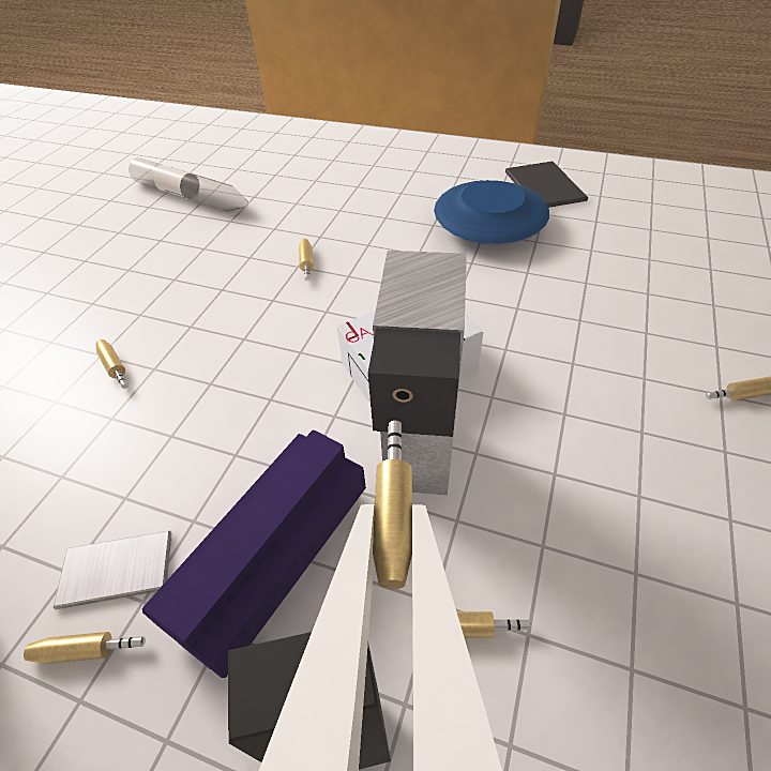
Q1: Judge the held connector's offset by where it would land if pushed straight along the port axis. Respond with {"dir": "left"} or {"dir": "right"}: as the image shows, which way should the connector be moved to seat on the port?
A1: {"dir": "right"}

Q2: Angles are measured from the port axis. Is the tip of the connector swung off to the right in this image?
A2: No.

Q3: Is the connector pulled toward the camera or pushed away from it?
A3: pulled

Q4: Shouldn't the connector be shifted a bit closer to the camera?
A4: No
